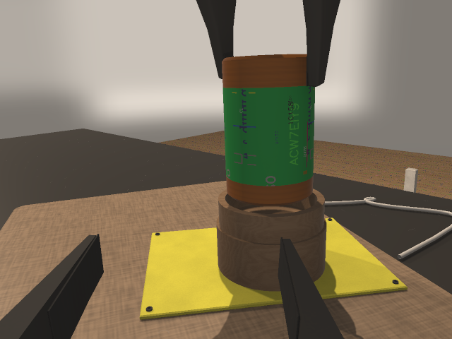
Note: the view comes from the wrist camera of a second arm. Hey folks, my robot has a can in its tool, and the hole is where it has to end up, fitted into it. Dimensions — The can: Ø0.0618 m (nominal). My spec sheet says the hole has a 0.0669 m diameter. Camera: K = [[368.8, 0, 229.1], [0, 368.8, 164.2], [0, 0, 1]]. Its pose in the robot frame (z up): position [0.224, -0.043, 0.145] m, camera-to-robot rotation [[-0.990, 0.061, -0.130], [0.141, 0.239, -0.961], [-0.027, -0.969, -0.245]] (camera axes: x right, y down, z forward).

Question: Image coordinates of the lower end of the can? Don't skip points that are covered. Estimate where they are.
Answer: (269, 191)
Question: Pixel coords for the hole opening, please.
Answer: (270, 196)
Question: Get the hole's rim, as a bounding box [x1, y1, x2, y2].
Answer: [225, 183, 317, 213]
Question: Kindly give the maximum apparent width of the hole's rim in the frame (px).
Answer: 92
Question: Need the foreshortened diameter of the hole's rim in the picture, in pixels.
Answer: 30
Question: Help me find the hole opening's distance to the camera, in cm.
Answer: 27.3 cm
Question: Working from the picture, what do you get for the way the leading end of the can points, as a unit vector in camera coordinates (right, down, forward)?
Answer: [0.03, 0.97, 0.24]
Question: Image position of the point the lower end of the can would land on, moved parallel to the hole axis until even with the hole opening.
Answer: (269, 197)
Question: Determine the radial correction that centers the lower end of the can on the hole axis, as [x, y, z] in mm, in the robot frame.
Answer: [-1.3, -1.2, 0.0]
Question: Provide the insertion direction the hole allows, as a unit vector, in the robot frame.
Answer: [0.00, 0.00, -1.00]
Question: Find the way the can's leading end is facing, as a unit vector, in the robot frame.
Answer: [-0.01, 0.01, -1.00]
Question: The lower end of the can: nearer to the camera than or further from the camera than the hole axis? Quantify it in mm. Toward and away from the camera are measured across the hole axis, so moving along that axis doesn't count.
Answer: 1.5 mm nearer
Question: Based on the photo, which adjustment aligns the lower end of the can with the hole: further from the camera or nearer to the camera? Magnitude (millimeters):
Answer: 1.5 mm further
